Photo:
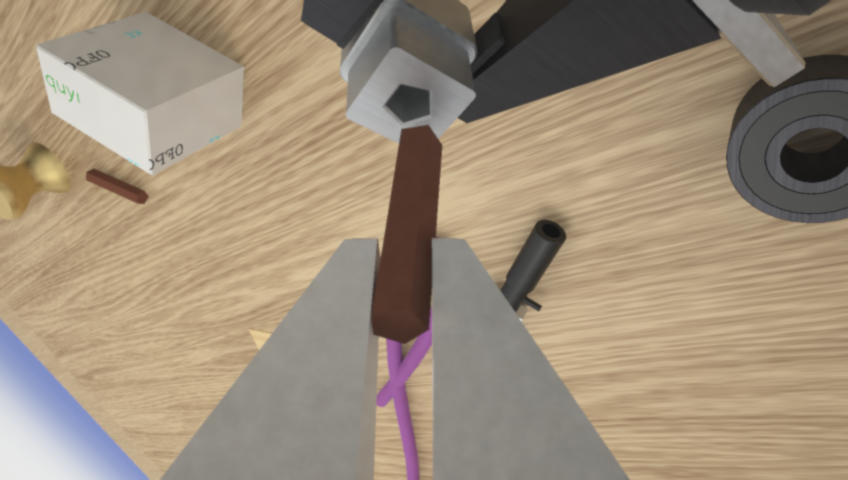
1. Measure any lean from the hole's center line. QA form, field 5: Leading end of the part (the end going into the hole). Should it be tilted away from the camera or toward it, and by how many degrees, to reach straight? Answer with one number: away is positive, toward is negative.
-5°

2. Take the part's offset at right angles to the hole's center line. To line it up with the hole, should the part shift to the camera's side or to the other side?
the camera's side

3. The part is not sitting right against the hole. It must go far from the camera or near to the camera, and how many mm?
Near to the camera, by 4 mm.

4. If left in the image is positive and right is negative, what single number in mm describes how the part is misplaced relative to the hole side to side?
-1 mm

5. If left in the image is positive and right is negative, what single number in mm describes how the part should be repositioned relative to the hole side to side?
+1 mm

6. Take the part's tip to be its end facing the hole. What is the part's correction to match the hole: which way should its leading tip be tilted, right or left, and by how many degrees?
Left, 6 degrees

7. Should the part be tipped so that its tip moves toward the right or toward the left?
Its tip should move toward the left.

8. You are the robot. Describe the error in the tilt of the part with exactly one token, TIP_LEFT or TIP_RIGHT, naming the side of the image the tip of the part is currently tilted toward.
TIP_RIGHT
